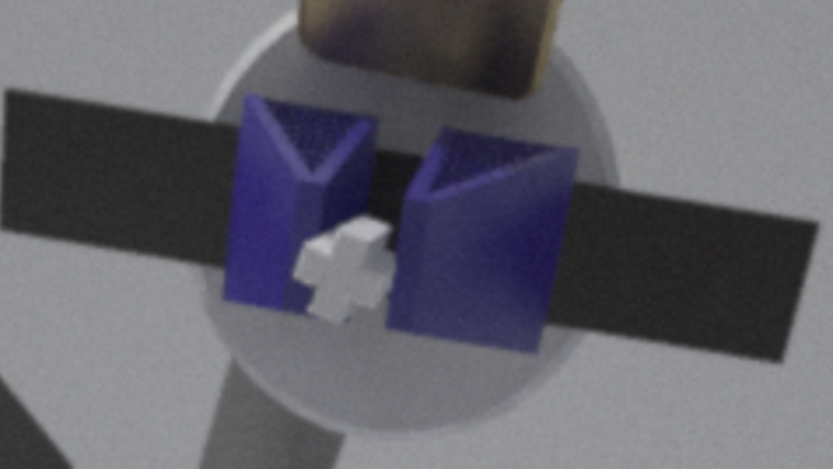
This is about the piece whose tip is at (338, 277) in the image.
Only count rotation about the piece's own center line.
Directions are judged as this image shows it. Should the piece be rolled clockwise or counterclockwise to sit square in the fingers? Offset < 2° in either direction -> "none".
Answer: counterclockwise
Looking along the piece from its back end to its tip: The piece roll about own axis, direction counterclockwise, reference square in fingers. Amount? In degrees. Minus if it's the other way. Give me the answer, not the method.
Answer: 12
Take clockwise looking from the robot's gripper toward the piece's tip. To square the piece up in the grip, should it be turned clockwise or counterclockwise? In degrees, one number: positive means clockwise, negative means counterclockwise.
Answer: 12
